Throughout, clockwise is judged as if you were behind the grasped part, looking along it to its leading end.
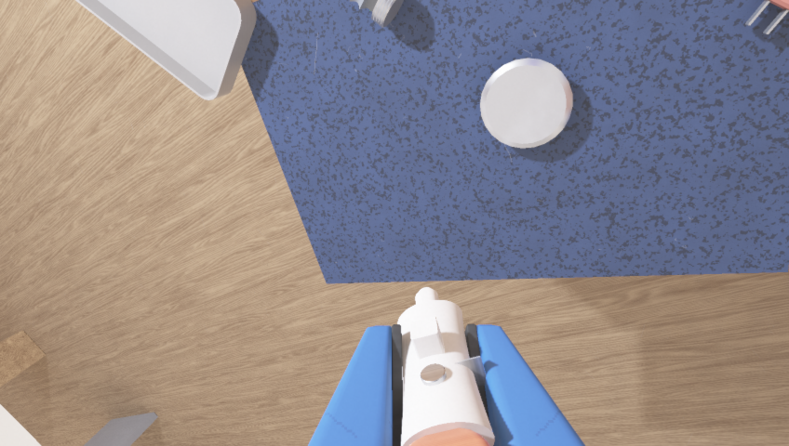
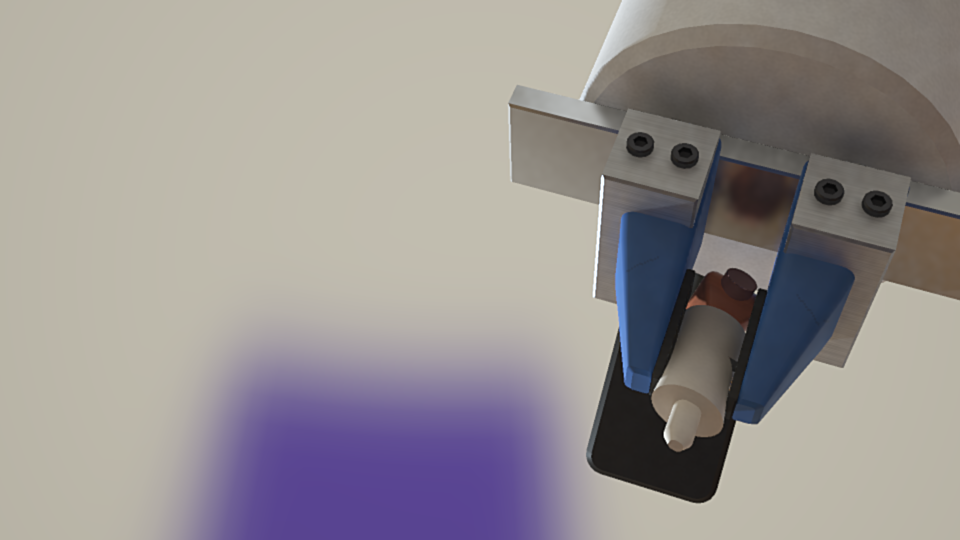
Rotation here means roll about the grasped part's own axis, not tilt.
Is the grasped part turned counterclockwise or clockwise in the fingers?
counterclockwise
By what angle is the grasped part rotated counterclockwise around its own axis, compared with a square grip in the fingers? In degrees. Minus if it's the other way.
17
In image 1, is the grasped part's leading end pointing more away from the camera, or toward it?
away
